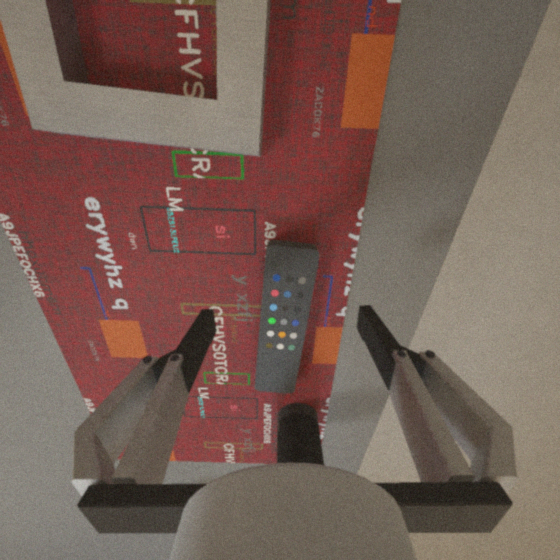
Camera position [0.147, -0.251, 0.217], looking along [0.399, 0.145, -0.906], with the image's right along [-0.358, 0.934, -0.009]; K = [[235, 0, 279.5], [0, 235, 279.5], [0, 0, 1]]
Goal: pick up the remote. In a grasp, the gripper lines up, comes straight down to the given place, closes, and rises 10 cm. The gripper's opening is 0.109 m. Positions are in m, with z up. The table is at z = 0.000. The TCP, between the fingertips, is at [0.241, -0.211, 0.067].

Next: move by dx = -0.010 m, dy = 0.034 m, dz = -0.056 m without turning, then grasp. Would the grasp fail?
Yes.
